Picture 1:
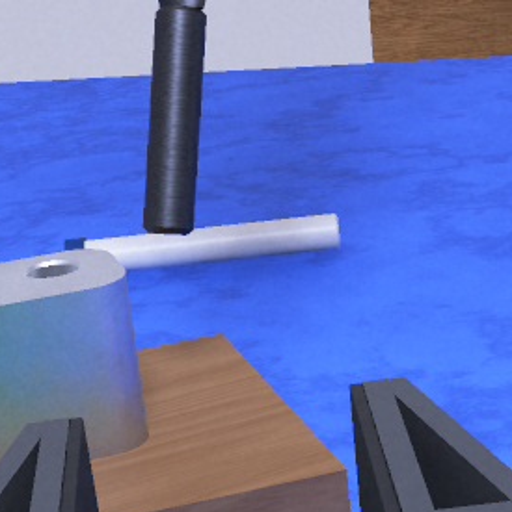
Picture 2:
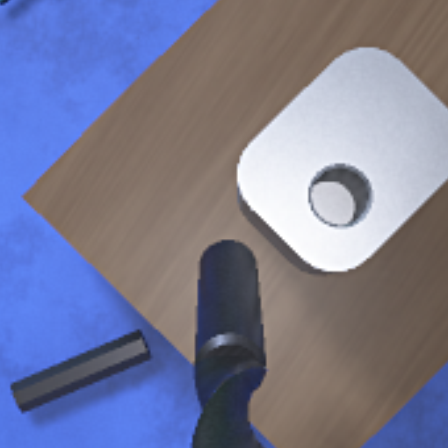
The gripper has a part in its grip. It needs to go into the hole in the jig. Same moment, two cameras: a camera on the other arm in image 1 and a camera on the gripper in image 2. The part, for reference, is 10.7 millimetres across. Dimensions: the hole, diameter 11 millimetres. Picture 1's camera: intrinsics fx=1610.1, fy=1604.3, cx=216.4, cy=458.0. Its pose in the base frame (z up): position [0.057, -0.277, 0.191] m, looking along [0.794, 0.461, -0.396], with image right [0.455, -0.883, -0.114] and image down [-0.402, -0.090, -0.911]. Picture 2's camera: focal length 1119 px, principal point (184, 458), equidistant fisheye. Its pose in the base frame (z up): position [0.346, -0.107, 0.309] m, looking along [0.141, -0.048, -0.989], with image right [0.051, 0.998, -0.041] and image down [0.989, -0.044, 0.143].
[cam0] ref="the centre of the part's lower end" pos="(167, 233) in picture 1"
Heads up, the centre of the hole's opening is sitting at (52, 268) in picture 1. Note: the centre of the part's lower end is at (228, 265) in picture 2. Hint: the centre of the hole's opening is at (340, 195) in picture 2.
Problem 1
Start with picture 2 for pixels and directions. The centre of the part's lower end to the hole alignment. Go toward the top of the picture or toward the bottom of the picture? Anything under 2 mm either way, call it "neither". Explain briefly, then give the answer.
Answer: Leading end at (228, 265), hole at (340, 195)
Gap along the axis ≈ 4.6 mm
Pushed straight in, it lands at (228, 266)
Its miss has a component of 71.4 px toward the bottom of the picture
Scale that way ≈ 5.27 px/mm
Offset = 71.4 / 5.27 = 13.5 mm
=> up

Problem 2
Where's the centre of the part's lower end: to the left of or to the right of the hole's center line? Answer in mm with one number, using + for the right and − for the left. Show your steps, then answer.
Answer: Leading end at (228, 265), hole at (340, 195)
Gap along the axis ≈ 4.6 mm
Pushed straight in, it lands at (228, 266)
Its miss has a component of 112.6 px to the left
Scale that way ≈ 5.3 px/mm
Offset = 112.6 / 5.3 = 21.2 mm
=> -21.2

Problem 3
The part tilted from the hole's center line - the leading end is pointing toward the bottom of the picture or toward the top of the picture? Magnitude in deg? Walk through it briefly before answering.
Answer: Leading end at (228, 265)
50 mm back along its center line: (230, 380)
If it were straight, that would be at (227, 255)
The difference has a component of 126.0 px toward the bottom of the picture
At about 7.05 px/mm, that's 126.0 / 7.05 = 17.9 mm
Its rear end leans asin(17.9 / 50) = 21° that way, so its leading end points toward the top of the picture
=> up, 21°
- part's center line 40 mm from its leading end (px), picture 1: (179, 40)
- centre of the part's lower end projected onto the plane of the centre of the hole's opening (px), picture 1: (170, 254)
